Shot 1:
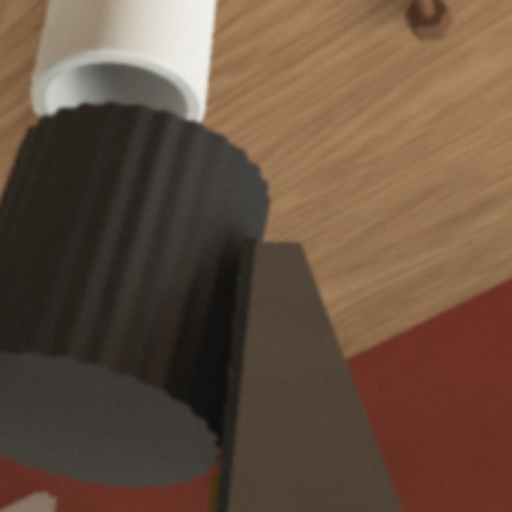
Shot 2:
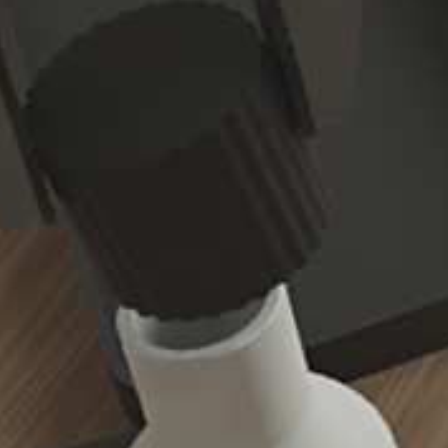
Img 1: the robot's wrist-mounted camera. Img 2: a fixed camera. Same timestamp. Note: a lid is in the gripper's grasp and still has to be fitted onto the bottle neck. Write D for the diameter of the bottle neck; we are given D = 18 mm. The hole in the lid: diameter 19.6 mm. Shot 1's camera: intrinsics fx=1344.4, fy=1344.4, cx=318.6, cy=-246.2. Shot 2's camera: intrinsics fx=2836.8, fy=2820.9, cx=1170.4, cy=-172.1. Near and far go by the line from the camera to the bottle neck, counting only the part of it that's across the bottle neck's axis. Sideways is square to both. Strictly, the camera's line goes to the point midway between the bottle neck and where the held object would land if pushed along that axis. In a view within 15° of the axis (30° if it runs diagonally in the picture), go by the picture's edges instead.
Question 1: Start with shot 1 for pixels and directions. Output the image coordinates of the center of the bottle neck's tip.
[117, 105]
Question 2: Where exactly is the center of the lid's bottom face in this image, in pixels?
[144, 178]
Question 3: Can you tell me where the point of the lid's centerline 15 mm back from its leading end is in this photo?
[103, 324]
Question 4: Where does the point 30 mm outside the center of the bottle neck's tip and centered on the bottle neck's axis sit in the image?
[70, 399]
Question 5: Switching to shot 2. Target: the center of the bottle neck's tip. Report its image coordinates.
[200, 302]
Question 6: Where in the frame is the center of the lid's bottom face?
[219, 233]
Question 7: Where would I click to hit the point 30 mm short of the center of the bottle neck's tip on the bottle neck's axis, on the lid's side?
[140, 100]
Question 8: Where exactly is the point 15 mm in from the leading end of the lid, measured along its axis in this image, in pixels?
[171, 140]
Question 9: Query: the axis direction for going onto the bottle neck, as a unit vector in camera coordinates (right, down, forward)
[0.01, 0.81, 0.59]
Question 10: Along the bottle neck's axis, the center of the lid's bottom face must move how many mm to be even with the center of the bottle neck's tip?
8.5 mm
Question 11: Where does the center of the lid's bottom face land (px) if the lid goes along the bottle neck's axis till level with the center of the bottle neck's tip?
[234, 288]
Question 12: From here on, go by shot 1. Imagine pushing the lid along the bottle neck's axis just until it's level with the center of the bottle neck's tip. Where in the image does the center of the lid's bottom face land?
[154, 104]
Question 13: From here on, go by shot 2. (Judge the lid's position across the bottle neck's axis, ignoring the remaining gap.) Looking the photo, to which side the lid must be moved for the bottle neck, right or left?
Left
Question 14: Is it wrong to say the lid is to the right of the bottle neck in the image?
No
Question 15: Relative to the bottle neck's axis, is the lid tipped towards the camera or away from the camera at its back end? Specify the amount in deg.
towards, 1°
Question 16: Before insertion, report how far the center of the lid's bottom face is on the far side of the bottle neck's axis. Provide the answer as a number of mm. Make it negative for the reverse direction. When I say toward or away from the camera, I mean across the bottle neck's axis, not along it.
0.4
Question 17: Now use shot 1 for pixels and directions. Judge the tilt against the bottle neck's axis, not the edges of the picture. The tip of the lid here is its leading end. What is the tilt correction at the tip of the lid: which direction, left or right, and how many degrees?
Left, 8°
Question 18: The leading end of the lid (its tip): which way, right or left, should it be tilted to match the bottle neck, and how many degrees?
Left, 8°
